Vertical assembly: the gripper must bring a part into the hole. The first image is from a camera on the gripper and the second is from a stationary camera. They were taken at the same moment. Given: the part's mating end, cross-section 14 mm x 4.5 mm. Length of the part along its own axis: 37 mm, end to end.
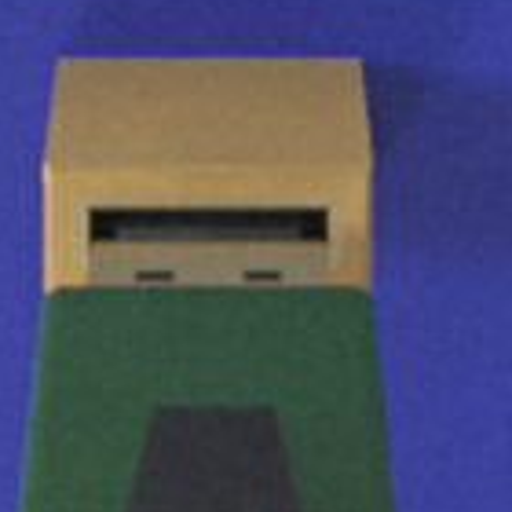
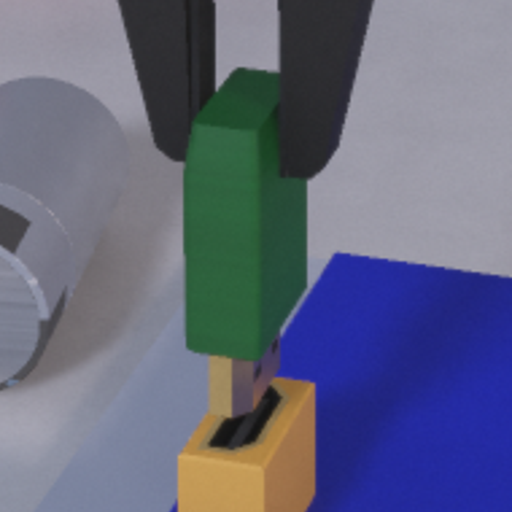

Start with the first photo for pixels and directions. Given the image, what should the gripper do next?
It's lined up and straight, so push it straight in.
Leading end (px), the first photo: [208, 275]
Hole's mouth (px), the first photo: [208, 244]
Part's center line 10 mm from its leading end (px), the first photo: [208, 362]
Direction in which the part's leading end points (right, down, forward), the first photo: [0.00, -0.24, 0.97]
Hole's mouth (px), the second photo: [248, 417]
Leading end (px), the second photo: [247, 388]
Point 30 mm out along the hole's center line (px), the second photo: [246, 186]
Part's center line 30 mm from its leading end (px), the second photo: [246, 155]
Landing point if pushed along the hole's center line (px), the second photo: [248, 416]
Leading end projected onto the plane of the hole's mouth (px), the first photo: [209, 244]
